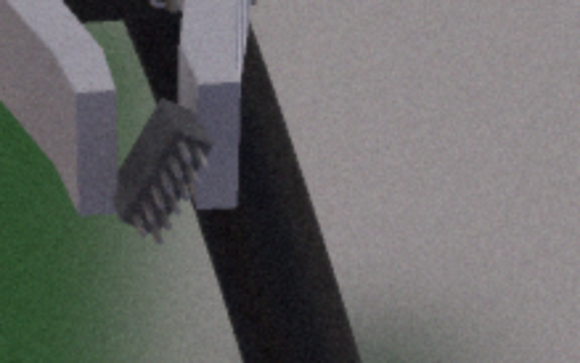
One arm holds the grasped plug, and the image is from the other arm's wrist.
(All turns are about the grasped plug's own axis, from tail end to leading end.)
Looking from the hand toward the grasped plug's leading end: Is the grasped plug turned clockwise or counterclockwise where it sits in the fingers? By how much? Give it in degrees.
29 deg counterclockwise
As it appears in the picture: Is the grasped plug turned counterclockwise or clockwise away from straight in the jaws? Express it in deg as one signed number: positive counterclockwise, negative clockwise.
-29
